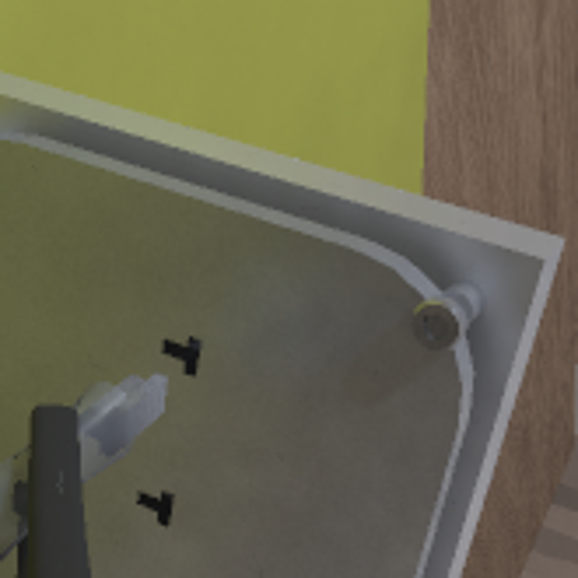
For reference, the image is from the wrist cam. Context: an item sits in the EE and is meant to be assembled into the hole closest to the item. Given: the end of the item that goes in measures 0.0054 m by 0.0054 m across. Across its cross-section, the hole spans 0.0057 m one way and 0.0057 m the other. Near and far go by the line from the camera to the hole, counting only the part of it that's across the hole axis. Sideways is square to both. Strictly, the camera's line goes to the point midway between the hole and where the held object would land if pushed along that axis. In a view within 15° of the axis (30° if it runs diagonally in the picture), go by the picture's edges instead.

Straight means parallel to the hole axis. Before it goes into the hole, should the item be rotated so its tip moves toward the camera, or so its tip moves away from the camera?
It should be rotated so its tip moves away from the camera.
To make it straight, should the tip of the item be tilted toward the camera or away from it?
The tip should be tilted 4.6° away from the camera.
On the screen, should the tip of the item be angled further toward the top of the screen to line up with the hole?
No
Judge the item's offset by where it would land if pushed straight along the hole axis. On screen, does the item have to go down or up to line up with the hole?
Up
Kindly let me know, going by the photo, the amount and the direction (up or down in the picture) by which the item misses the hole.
Down, 1.4 mm
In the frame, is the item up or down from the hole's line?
It's down from the line in the frame.
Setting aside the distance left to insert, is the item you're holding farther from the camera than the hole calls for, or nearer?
Nearer
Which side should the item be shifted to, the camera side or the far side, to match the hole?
The far side, 1.2 mm.
